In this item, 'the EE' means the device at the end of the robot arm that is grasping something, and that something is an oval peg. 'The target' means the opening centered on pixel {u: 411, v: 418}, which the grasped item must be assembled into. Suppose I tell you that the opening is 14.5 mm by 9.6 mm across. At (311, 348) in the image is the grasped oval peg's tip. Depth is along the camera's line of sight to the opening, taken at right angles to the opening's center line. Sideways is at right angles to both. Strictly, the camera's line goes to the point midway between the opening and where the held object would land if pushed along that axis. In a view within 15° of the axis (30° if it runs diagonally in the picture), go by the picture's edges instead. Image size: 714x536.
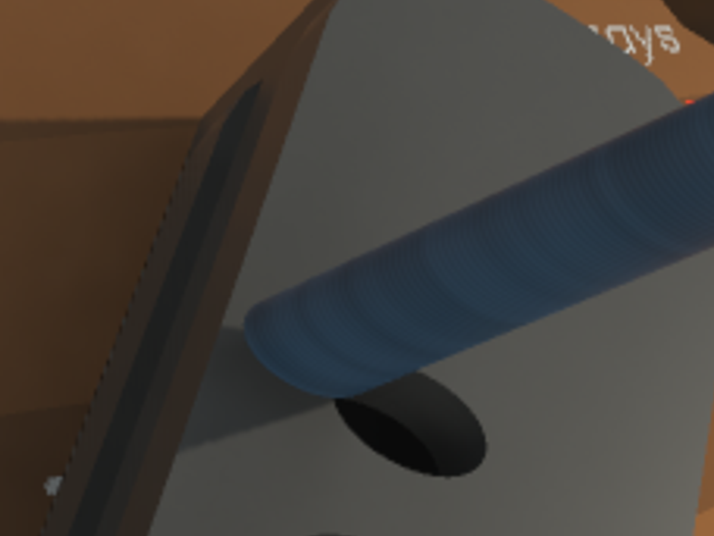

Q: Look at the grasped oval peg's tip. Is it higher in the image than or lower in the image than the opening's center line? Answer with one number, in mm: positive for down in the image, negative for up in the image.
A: -9.5

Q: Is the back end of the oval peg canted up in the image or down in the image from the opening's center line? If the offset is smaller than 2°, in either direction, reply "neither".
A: Down

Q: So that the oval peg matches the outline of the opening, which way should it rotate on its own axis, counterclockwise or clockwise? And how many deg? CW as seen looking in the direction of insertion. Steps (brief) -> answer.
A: Across its tip, its midline runs from (308, 392) to (315, 304)
Matched to the opening, that would run from (298, 387) to (324, 309)
So it's rolled about 14° counterclockwise
Answer: Clockwise, 14°

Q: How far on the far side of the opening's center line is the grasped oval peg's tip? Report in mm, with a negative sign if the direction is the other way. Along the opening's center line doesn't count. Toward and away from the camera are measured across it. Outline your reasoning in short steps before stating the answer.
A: Tip at (311, 348), opening at (411, 418)
Gap along the axis ≈ 2.5 mm
Pushed straight in, it lands at (296, 361)
Its miss has a component of 45.3 px closer to the camera
Scale that way ≈ 9.72 px/mm
Offset = 45.3 / 9.72 = 4.7 mm
Answer: -4.7

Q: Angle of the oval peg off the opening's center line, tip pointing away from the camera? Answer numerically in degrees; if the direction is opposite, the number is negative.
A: -3
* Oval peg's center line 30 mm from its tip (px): (579, 231)
